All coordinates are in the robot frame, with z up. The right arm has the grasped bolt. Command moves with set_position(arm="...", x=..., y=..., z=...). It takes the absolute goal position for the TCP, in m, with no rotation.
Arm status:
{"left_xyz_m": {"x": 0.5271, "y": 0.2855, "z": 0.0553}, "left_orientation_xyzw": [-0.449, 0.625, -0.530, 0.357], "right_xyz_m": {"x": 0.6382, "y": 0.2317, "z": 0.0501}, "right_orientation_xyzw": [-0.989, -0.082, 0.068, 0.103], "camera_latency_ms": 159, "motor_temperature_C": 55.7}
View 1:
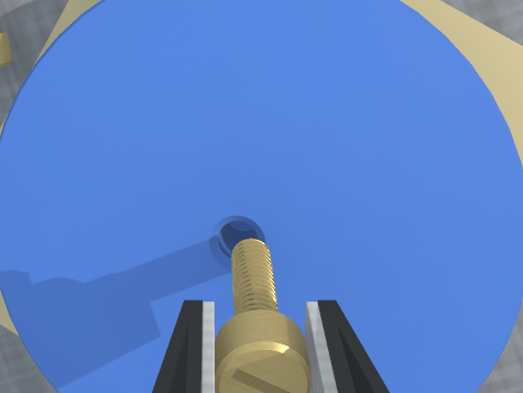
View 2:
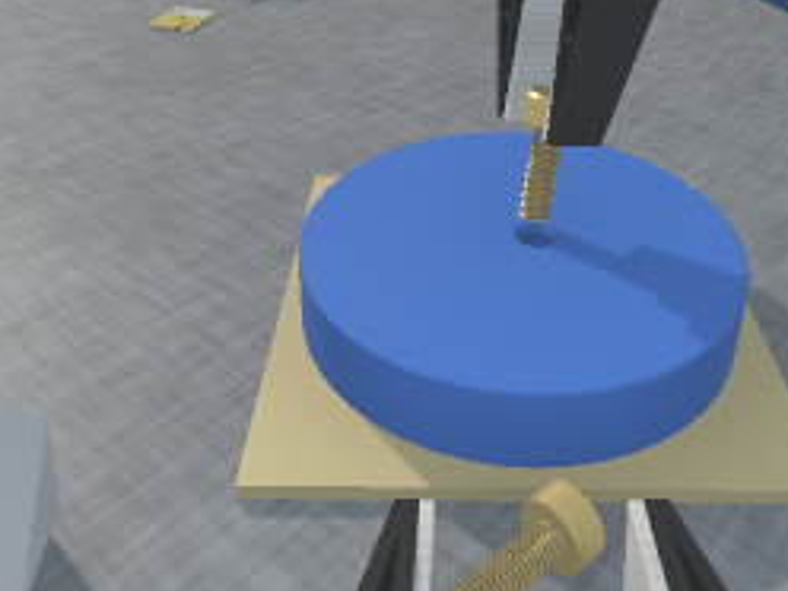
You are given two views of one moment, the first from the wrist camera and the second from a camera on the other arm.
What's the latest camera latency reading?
159 ms

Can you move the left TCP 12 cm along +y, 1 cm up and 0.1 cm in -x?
set_position(arm="left", x=0.5261, y=0.4055, z=0.0653)
